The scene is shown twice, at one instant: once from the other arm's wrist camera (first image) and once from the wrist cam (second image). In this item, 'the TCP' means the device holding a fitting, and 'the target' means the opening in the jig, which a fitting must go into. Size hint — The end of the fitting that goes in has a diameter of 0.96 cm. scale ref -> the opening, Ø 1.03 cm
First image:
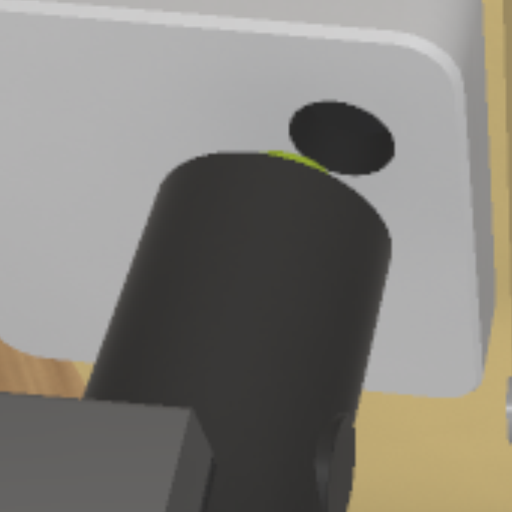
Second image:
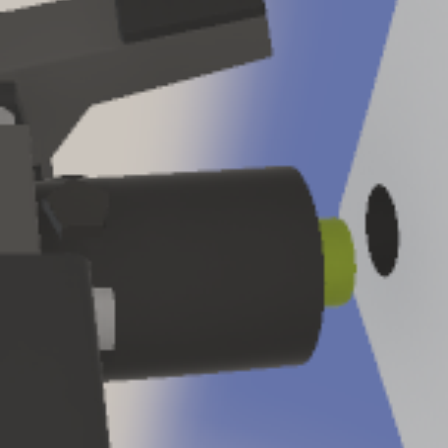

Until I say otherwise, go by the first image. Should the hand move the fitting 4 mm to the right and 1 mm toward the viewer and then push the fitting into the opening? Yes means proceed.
Yes. It's already straight, so go ahead.
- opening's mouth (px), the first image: (342, 139)
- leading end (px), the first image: (289, 184)
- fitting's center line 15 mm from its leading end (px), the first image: (250, 315)
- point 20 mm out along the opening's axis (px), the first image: (294, 309)
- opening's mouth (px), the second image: (381, 230)
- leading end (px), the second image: (341, 261)
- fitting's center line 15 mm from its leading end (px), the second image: (209, 272)
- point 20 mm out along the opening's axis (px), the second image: (210, 246)
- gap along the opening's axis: 6 mm
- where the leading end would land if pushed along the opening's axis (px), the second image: (391, 256)
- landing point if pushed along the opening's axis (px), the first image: (303, 137)
